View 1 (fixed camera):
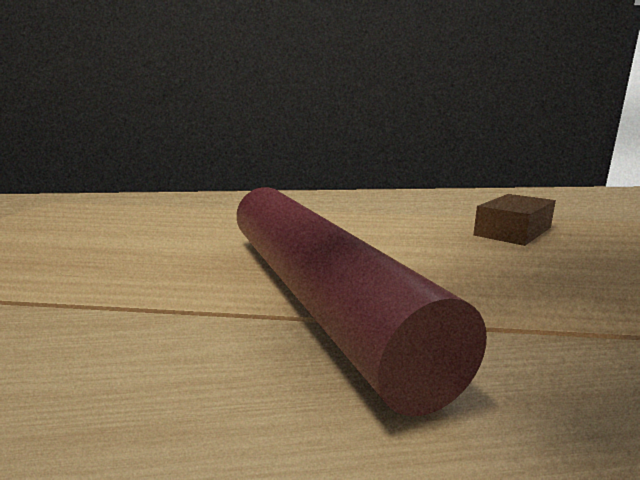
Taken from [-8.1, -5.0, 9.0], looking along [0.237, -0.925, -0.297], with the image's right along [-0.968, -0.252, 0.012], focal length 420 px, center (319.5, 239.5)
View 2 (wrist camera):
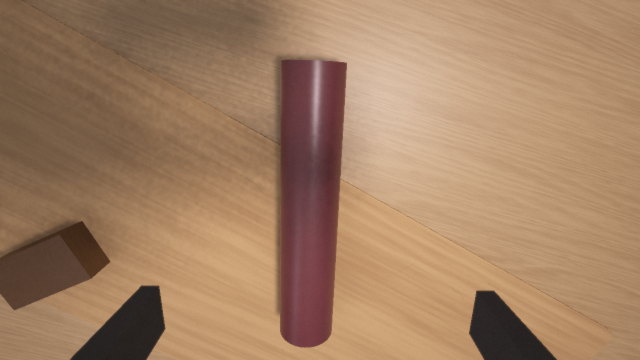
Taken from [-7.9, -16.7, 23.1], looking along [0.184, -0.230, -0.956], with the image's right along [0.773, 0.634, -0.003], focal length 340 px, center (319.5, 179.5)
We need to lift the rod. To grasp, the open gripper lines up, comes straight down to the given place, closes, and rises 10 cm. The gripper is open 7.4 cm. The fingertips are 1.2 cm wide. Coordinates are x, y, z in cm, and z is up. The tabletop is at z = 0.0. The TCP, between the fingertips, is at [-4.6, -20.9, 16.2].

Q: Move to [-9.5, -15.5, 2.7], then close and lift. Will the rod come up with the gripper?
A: No.

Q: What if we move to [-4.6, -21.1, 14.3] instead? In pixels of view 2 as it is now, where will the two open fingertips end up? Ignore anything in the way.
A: [187, 269] and [438, 273]

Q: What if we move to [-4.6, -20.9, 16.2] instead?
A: [161, 307] and [471, 311]

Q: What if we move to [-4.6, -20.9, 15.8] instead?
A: [170, 296] and [465, 301]
